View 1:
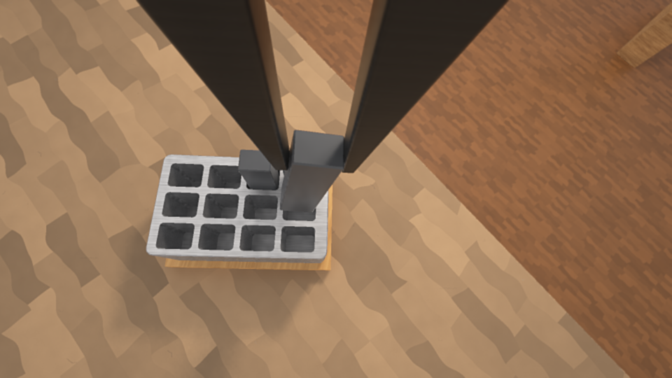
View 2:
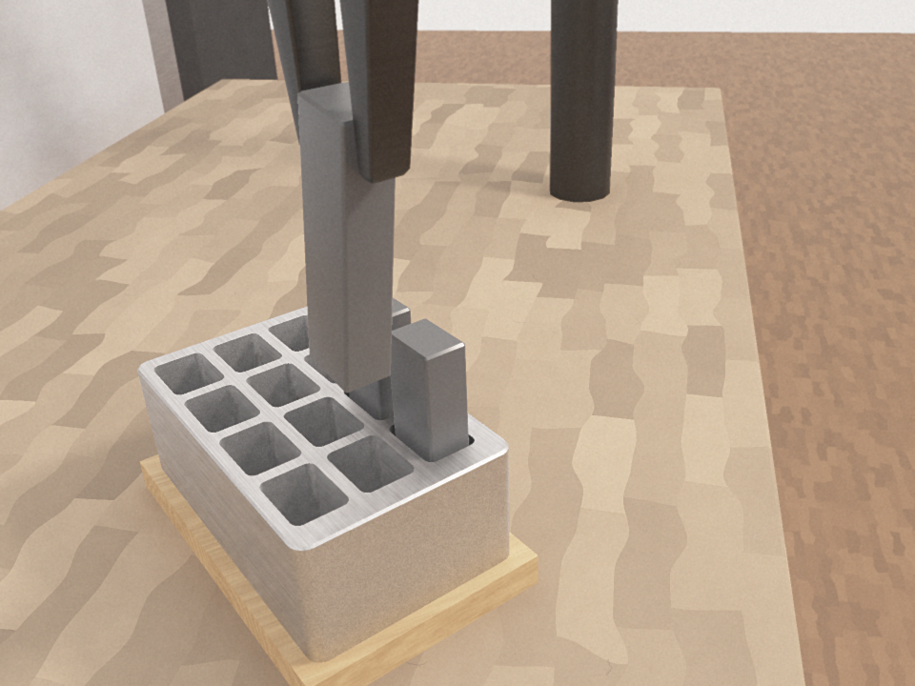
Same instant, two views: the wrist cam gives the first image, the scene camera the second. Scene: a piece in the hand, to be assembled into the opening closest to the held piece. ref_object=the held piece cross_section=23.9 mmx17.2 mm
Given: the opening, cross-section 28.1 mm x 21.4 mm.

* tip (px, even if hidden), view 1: (297, 200)
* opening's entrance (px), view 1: (299, 208)
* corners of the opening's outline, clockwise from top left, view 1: (283, 195), (316, 197), (315, 221), (282, 220)
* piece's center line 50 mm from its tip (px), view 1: (306, 177)
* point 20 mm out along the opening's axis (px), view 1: (298, 202)
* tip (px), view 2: (349, 365)
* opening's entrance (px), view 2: (370, 462)
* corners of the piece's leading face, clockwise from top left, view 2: (311, 355), (352, 340), (388, 376), (346, 393)
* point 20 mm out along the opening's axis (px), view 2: (365, 415)
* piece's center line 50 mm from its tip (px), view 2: (348, 231)
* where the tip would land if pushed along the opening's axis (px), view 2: (360, 467)
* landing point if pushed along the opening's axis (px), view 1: (299, 212)

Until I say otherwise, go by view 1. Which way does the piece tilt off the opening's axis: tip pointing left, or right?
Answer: left

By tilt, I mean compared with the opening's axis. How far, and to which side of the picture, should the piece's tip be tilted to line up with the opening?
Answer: 9° to the right

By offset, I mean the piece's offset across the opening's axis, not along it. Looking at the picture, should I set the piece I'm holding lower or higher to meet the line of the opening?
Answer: higher

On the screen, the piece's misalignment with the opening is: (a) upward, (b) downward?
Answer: (b) downward

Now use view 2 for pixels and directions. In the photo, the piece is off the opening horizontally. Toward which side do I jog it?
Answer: The right side

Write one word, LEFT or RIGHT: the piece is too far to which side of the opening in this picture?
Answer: LEFT
